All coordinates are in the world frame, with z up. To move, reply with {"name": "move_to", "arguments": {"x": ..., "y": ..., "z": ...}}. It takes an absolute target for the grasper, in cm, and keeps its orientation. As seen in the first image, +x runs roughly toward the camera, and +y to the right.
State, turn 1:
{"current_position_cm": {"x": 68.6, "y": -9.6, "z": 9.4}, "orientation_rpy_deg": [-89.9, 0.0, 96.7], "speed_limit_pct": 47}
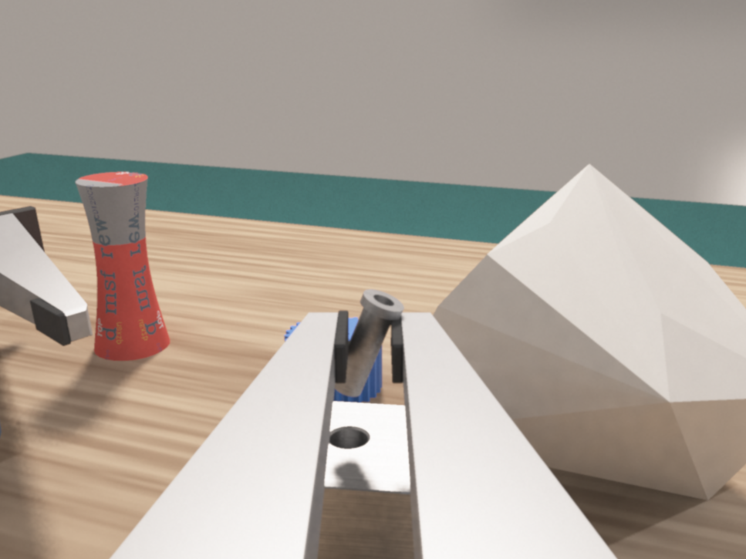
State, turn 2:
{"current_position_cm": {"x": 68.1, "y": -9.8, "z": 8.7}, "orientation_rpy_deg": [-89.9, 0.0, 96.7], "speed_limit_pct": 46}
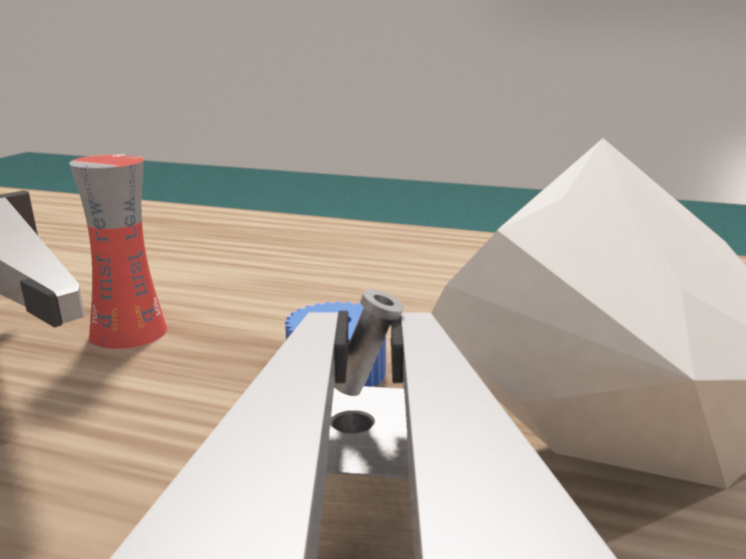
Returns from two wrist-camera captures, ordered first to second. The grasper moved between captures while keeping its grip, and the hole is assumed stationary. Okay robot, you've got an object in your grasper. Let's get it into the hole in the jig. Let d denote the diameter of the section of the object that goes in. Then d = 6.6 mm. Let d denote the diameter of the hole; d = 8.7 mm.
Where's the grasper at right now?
{"x": 68.1, "y": -9.8, "z": 8.7}

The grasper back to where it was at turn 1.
{"name": "move_to", "arguments": {"x": 68.6, "y": -9.6, "z": 9.4}}

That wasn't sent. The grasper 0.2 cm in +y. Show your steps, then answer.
Now at {"x": 68.1, "y": -9.8, "z": 8.7}
Move by {"x": 0.0, "y": 0.2, "z": 0.0}
x: 68.1 + 0.0 = 68.1
y: -9.8 + 0.2 = -9.6
z: 8.7 + 0.0 = 8.7
So: {"name": "move_to", "arguments": {"x": 68.1, "y": -9.6, "z": 8.7}}

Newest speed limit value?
46%
